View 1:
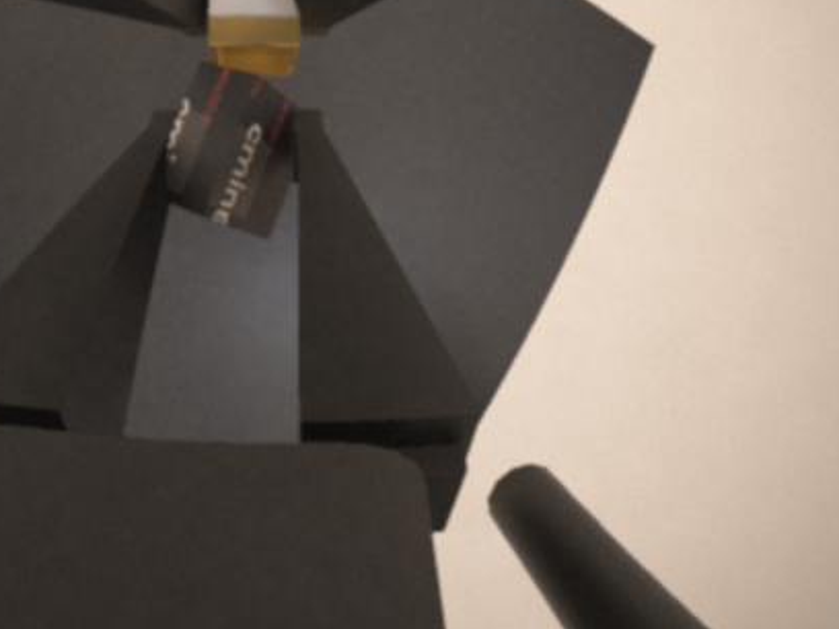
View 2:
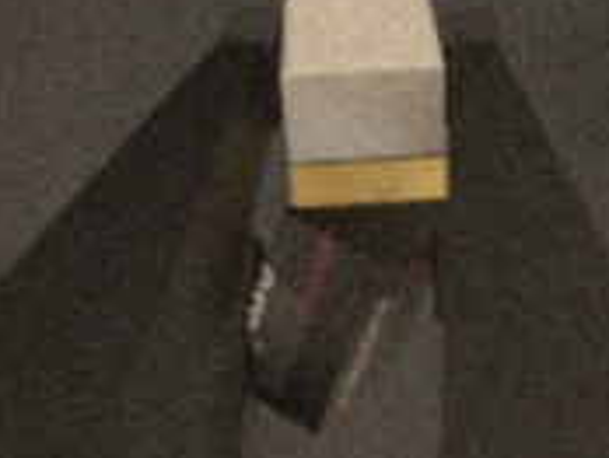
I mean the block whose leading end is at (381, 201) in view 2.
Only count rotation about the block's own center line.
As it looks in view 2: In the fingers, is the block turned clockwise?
Yes
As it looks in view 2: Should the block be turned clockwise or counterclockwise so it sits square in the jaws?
Counterclockwise
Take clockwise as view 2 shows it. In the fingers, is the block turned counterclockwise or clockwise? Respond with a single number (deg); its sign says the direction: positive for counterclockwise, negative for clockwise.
-25.9
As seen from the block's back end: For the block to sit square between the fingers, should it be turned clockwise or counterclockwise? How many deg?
Clockwise, 25.9°
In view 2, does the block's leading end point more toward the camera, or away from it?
Toward
